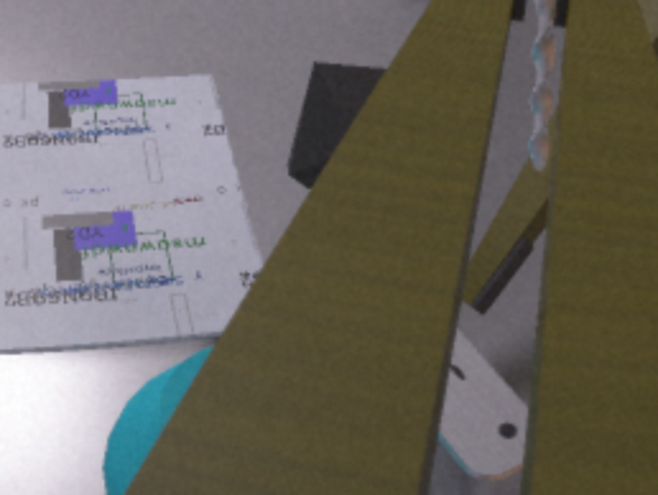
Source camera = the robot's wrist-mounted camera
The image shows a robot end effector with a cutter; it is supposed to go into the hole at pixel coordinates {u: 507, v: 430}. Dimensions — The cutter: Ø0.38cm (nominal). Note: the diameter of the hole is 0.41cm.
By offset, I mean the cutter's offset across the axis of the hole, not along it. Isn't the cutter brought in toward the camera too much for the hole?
No
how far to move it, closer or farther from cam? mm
closer, 8.0 mm
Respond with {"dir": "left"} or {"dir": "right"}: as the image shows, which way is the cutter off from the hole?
{"dir": "left"}
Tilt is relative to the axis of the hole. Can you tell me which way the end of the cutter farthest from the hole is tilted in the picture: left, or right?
Left
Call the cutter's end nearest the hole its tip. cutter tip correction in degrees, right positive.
-8
